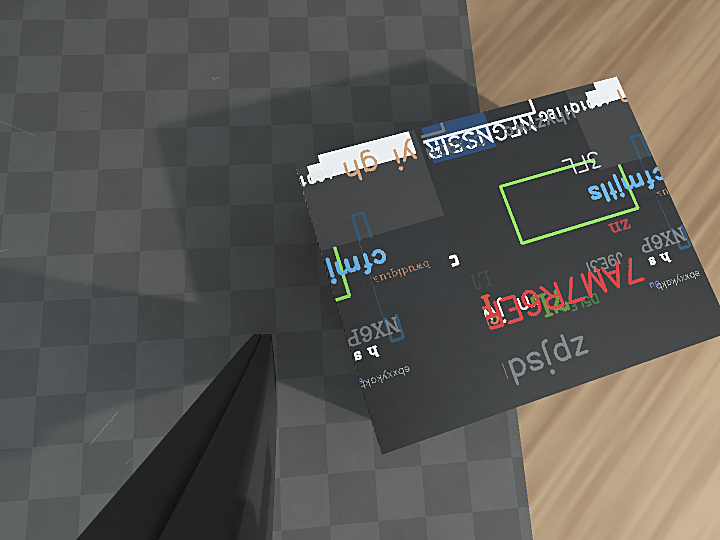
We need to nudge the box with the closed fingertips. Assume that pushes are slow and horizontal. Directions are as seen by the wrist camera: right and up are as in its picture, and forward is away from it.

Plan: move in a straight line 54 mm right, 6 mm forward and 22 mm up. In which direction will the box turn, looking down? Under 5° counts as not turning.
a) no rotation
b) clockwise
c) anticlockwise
a
